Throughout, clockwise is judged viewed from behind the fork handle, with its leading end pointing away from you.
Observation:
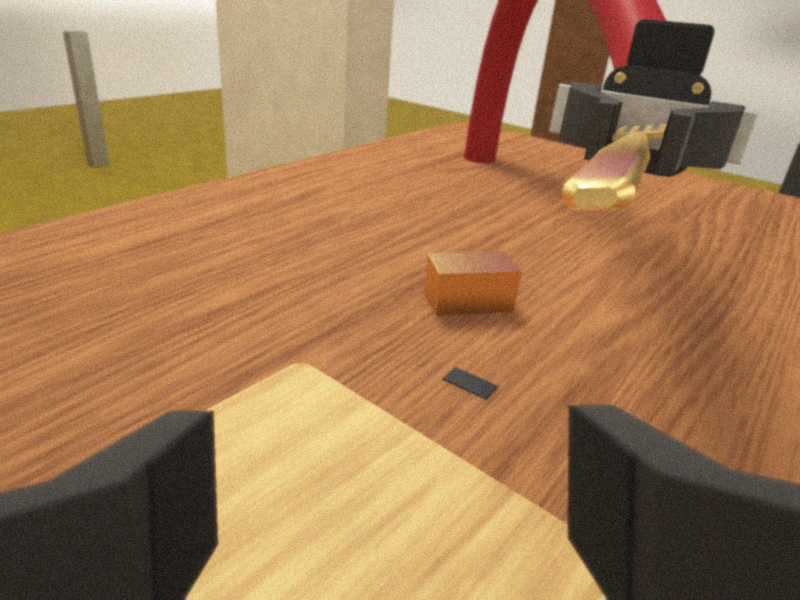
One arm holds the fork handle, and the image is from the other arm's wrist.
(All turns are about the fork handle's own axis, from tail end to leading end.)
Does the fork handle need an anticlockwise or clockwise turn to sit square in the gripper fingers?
Anticlockwise

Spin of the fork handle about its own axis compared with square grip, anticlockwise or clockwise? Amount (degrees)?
Clockwise, 13°
